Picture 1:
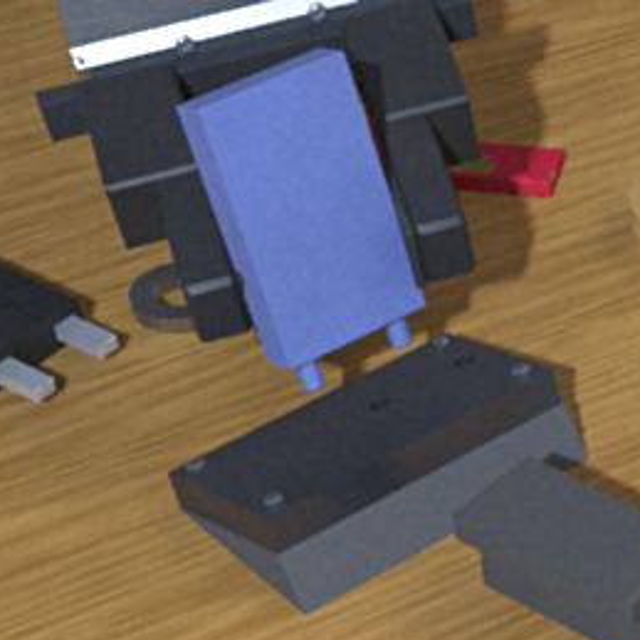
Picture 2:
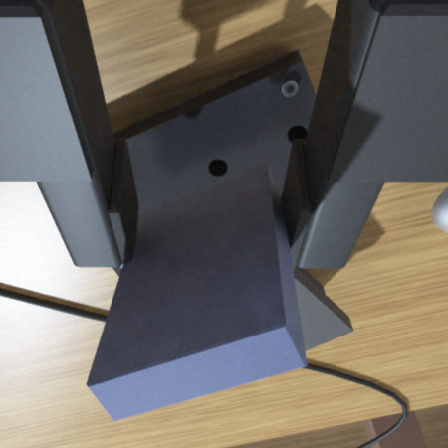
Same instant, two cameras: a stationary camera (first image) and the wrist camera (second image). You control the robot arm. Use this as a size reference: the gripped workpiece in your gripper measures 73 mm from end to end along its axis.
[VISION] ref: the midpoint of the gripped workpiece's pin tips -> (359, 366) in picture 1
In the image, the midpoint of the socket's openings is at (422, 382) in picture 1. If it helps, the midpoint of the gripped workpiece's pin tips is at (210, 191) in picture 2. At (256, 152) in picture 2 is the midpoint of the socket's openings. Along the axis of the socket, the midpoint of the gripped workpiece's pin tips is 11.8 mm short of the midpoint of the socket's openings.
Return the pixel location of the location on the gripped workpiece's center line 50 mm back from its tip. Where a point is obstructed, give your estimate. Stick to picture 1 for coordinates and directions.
(293, 173)
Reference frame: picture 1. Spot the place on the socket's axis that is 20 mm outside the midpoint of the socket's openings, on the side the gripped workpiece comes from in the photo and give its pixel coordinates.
(400, 310)
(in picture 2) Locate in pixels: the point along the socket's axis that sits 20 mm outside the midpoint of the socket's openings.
(260, 184)
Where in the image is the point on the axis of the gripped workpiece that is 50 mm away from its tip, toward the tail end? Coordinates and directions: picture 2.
(200, 297)
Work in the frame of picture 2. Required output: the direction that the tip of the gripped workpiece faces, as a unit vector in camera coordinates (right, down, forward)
[0.06, -0.51, 0.86]
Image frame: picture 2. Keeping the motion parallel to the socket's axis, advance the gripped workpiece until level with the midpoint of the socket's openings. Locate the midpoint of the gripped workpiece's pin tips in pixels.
(210, 172)
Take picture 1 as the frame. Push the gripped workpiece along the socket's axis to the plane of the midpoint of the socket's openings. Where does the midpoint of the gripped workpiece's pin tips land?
(372, 409)
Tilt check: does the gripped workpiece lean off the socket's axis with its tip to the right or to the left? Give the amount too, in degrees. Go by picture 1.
right, 1°
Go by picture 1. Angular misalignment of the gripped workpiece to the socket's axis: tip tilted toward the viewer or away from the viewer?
toward
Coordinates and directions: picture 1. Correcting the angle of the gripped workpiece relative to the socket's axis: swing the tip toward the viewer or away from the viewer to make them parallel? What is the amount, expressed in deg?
away, 3°
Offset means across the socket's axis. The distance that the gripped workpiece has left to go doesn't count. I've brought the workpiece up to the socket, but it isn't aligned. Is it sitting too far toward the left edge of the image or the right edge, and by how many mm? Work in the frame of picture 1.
The left edge, 14 mm
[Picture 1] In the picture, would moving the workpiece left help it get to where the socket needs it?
No
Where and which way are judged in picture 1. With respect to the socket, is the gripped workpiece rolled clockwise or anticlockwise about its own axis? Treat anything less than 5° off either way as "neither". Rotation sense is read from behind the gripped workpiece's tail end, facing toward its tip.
neither
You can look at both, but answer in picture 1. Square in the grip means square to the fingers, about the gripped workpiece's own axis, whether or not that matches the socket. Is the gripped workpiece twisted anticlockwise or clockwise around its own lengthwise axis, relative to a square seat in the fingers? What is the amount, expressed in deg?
anticlockwise, 25°
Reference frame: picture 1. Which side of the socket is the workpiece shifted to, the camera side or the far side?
The camera side, 8 mm.
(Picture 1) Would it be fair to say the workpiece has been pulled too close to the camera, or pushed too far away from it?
pulled
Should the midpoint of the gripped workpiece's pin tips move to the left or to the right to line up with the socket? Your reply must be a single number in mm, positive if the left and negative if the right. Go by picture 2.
-14
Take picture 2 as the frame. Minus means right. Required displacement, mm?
-14 mm
